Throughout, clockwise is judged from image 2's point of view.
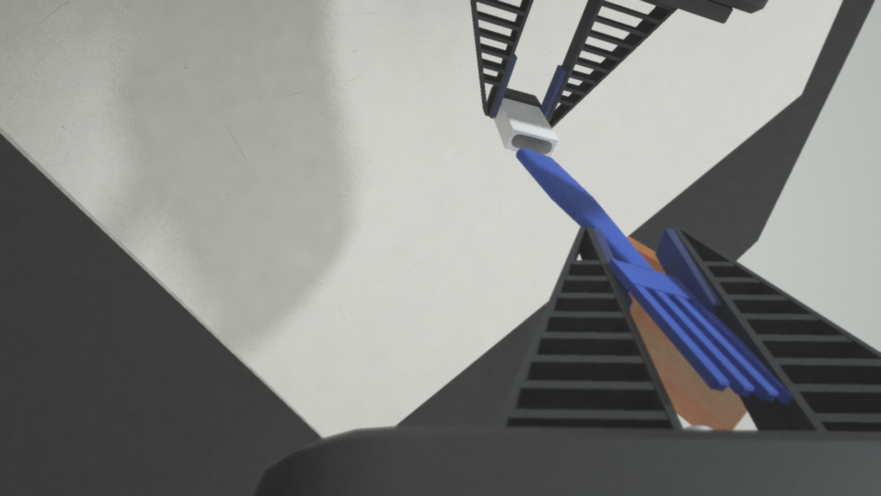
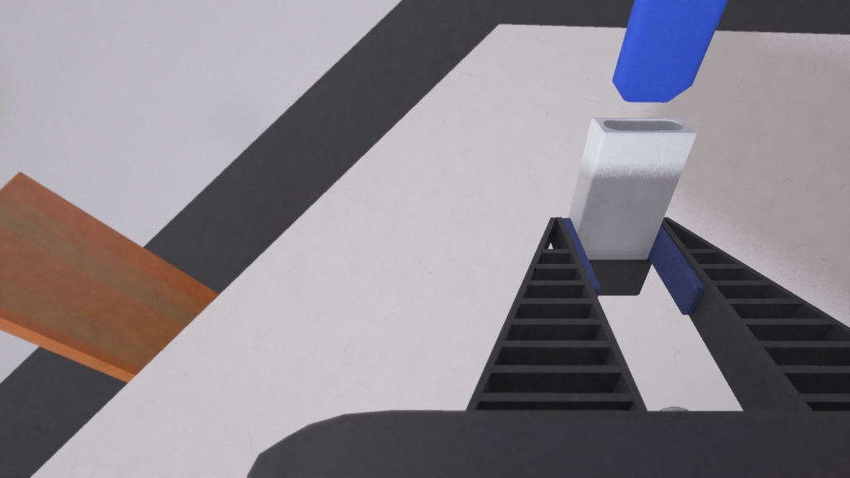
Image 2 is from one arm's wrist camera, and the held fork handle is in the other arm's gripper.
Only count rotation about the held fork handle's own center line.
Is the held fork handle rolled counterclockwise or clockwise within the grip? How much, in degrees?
Clockwise, 20 degrees
